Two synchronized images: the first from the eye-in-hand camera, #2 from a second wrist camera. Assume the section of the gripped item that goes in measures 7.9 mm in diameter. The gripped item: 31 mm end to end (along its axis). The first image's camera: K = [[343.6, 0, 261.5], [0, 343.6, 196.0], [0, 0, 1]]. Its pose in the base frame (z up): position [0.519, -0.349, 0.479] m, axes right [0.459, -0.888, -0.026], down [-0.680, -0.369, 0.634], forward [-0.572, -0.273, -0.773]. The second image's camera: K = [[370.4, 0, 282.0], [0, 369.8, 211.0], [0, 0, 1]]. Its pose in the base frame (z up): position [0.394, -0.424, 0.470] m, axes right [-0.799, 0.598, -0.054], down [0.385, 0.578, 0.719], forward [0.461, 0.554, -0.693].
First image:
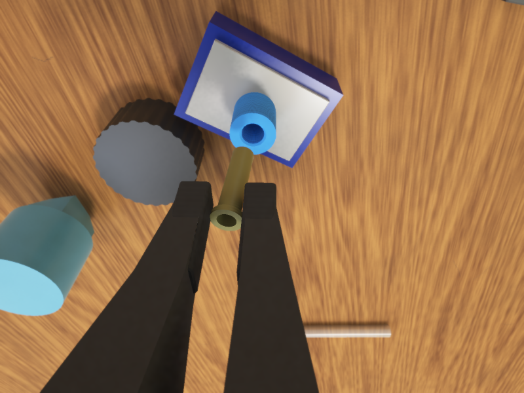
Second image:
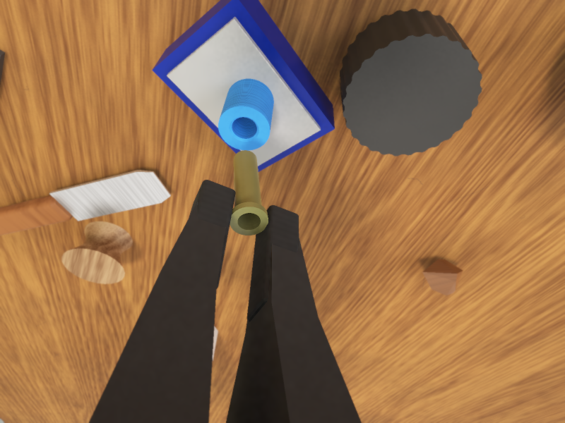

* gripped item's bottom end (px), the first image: [243, 154]
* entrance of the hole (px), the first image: [252, 134]
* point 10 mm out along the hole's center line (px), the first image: [251, 147]
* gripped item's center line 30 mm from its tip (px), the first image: [227, 218]
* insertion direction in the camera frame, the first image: [0.03, -0.63, 0.77]
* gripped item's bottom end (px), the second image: [245, 160]
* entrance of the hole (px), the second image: [244, 129]
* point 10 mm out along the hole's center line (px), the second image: [240, 145]
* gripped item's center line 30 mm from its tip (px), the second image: [248, 219]
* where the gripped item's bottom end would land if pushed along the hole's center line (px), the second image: [250, 133]
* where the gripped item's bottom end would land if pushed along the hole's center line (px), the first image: [245, 133]
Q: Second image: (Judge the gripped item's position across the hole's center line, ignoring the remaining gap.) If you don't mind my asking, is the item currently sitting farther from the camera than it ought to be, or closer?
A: farther
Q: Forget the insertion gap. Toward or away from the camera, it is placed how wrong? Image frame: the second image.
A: Too far away from the camera
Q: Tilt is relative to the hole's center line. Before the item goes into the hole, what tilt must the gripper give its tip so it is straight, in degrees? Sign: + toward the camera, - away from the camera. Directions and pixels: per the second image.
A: +7°
